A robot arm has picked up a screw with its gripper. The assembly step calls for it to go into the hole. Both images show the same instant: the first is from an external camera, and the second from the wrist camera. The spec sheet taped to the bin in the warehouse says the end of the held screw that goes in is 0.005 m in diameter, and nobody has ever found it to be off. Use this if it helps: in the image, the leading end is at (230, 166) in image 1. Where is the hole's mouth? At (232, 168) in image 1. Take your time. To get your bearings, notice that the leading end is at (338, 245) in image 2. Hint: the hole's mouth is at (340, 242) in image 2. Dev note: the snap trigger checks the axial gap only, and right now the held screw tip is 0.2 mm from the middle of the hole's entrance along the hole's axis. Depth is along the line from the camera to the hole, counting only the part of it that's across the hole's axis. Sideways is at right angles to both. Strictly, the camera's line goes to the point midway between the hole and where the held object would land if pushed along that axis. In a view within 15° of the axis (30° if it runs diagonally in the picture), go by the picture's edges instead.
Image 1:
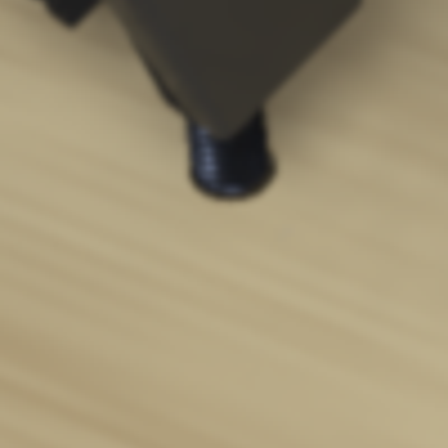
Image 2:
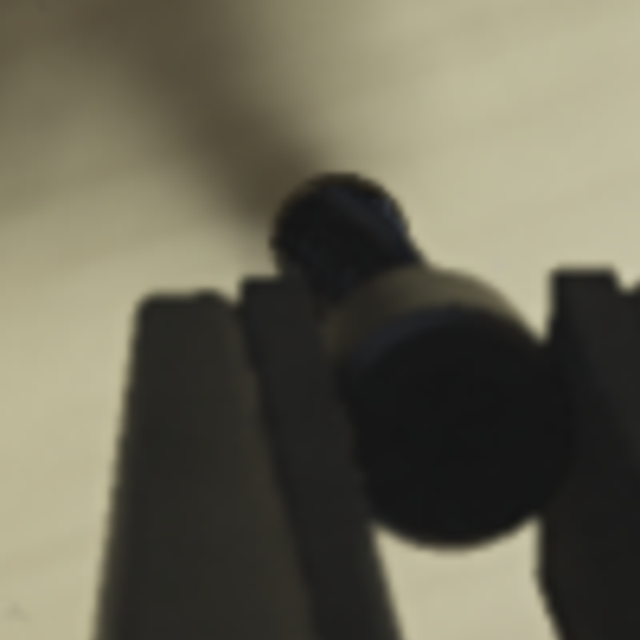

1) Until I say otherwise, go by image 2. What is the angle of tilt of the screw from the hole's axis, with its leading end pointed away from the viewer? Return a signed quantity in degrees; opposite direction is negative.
0
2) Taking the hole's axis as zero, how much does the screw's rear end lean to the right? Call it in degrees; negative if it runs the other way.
0
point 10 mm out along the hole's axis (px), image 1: (219, 56)
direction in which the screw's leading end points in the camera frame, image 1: [0.04, 0.64, 0.77]
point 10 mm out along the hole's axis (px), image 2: (385, 317)
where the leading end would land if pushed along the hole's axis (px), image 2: (337, 244)
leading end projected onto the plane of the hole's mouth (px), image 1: (230, 168)
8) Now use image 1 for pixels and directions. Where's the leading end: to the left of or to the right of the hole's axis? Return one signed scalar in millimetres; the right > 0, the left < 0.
-0.1
